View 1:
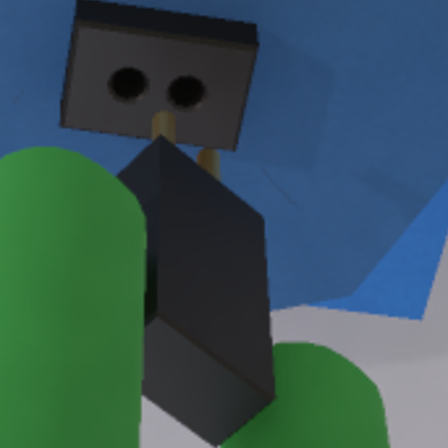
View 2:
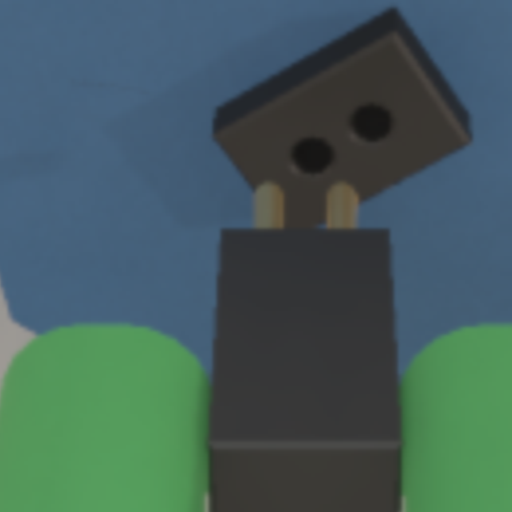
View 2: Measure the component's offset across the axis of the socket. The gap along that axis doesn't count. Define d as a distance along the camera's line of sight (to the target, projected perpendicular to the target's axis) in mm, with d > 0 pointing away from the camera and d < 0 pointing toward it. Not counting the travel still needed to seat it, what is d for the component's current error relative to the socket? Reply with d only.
0.8

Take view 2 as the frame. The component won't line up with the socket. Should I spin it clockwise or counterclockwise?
Spin it 33° counterclockwise.

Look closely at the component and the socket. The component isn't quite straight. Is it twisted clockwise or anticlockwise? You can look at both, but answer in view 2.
clockwise

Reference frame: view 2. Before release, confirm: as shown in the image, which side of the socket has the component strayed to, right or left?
Left

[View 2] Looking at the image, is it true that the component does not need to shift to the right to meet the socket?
No
